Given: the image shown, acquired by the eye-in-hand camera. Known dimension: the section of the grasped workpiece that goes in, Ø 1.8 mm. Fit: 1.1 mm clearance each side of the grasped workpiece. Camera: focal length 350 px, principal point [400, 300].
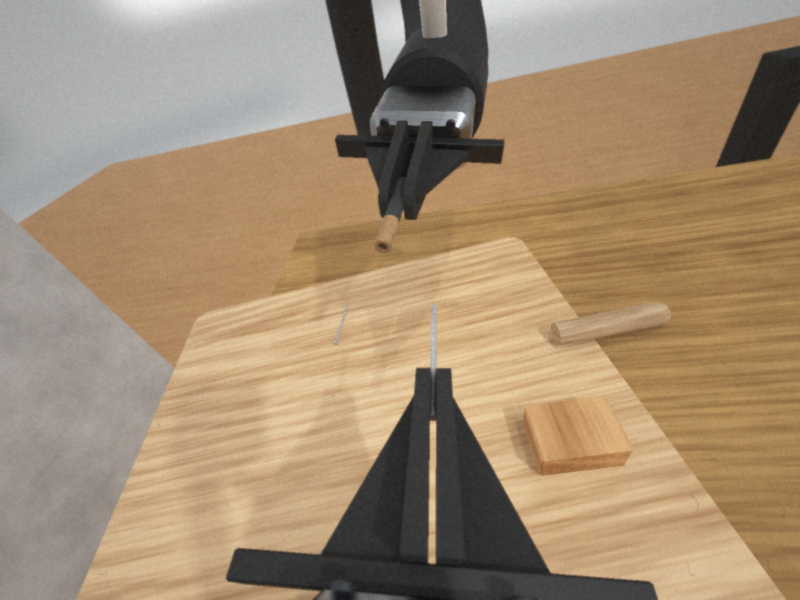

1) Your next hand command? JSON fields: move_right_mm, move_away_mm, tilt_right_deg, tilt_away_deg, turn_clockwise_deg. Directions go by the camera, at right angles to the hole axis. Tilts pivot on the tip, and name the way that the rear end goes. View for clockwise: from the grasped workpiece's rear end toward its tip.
{"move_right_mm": -24.1, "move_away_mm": -1.1, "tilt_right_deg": -7, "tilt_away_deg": 5, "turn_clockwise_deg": 0}
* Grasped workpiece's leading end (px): [434, 302]
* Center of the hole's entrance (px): [382, 247]
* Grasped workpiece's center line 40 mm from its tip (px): [433, 407]
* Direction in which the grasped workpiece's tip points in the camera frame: [0.07, -0.74, 0.67]
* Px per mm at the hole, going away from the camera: 1.8
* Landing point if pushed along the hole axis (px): [441, 264]
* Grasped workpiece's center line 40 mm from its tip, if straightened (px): [414, 409]
